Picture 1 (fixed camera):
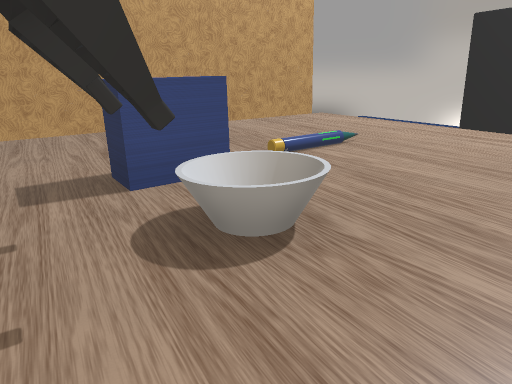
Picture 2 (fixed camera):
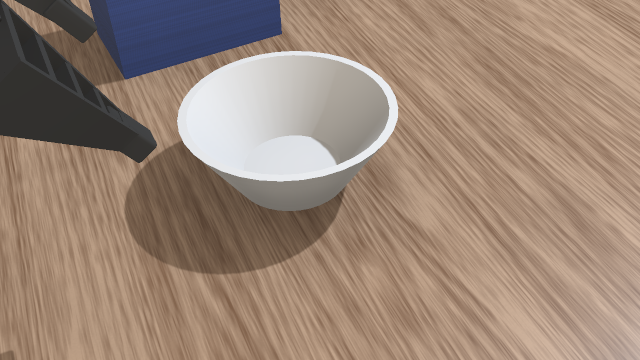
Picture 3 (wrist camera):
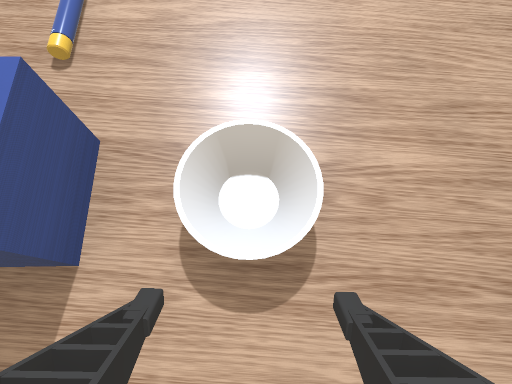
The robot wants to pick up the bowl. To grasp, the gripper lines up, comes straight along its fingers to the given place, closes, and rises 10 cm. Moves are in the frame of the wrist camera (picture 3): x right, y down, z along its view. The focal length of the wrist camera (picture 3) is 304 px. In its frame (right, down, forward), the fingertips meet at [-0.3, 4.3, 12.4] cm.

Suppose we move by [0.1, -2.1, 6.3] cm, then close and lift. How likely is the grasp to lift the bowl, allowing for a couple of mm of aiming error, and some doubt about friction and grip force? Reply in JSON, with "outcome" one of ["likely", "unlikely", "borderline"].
{"outcome": "unlikely"}

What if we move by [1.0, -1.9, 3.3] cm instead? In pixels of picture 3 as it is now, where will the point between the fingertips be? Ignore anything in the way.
[270, 239]

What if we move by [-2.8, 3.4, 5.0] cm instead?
[202, 327]

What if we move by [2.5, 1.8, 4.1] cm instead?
[297, 305]
